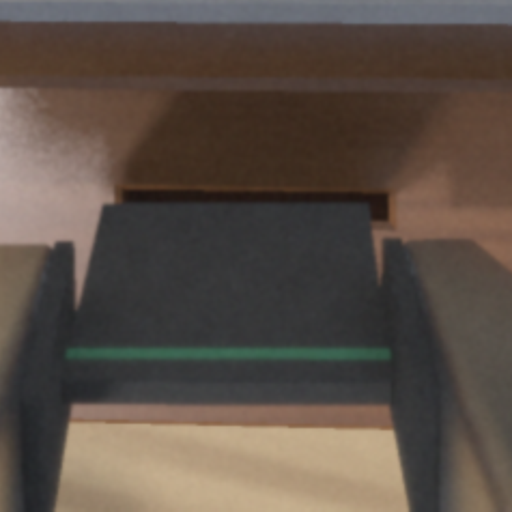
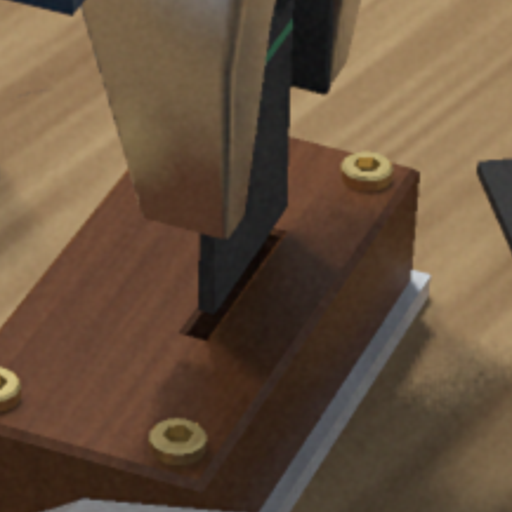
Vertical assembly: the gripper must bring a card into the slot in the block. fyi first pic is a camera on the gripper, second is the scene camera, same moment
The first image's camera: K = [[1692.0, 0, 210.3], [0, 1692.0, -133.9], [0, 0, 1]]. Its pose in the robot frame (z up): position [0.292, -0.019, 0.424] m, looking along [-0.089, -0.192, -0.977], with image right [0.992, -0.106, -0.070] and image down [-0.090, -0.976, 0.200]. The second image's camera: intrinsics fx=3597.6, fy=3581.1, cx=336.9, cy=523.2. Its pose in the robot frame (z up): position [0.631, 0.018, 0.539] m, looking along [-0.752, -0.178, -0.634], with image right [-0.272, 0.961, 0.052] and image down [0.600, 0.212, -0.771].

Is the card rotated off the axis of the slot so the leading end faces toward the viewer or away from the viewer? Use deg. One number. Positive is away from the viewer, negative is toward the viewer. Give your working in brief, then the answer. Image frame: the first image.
Leading end at x=235, y=212
30 mm back along its center line: x=227, y=379
If it were straight, that would be at x=212, y=376
The difference has a component of 0.6 px away from the viewer
At about 12.52 px/mm, that's 0.6 / 12.52 = 0.0 mm
Its back end leans asin(0.0 / 30) = 0° that way
Answer: 0
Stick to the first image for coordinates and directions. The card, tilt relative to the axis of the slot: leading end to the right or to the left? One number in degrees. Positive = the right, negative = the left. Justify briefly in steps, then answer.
Leading end at x=235, y=212
30 mm back along its center line: x=227, y=379
If it were straight, that would be at x=212, y=376
The difference has a component of 15.1 px to the right
At about 13.68 px/mm, that's 15.1 / 13.68 = 1.1 mm
Its back end leans asin(1.1 / 30) = 2° that way, so its leading end points to the left
Answer: -2
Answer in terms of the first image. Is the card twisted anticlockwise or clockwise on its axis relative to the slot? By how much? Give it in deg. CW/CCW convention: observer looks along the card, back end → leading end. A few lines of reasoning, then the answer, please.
Across its leading end, its midline runs from x=103, y=212 to x=368, y=212
Matched to the slot, that would run from x=103, y=212 to x=368, y=212
So it's rolled about 0°
Answer: 0°
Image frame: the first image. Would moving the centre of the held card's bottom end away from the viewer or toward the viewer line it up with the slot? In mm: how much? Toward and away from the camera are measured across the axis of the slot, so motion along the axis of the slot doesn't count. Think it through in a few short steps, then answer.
The first image: leading end at x=235, y=212, slot at x=254, y=207
The second image: leading end at x=243, y=259, slot at x=233, y=281
Let g be the gap along the axis, d the offset away from the first image's camera, and s the offset to the right in the first image
s ≈ -1.7 mm
In the first image it looks 0.7 mm out along the axis: 0.39 g + 0.92 d + 0.01 s = 0.7
In the second image it looks 2.8 mm out along the axis: 0.81 g + 0.28 d - 0.51 s = 2.8
Solving: g = 2.5 mm, d = -0.3 mm
Answer: 0.3 mm away
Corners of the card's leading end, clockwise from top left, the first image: x=102, y=202, x=368, y=202, x=368, y=223, x=103, y=223
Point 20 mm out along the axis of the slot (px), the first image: x=243, y=306
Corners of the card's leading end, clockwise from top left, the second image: x=271, y=205, x=287, y=209, x=214, y=315, x=198, y=311
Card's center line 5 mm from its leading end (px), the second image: x=244, y=227
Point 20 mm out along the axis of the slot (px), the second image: x=239, y=147
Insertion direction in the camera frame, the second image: [-0.05, 0.77, 0.63]
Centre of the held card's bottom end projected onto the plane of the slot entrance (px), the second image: x=242, y=275
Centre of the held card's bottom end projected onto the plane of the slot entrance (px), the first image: x=236, y=202
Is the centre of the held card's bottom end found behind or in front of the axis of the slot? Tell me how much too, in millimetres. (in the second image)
1.4 mm behind
